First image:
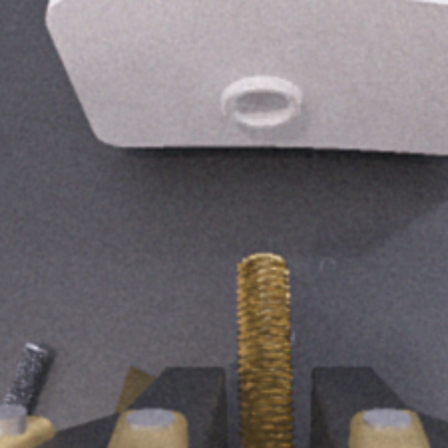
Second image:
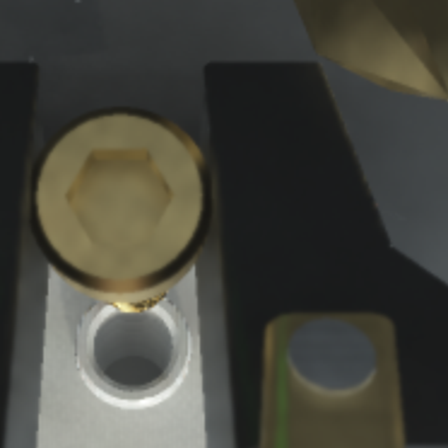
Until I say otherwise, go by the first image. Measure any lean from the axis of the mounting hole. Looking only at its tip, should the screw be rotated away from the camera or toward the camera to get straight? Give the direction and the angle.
Toward the camera, 12°

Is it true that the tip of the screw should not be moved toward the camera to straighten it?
No

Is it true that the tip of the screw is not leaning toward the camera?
Yes

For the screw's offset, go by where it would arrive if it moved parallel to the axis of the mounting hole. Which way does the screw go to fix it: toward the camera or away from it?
Away from the camera, 0.9 mm.

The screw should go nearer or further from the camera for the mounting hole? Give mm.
Further, 0.9 mm.

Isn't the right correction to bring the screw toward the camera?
No
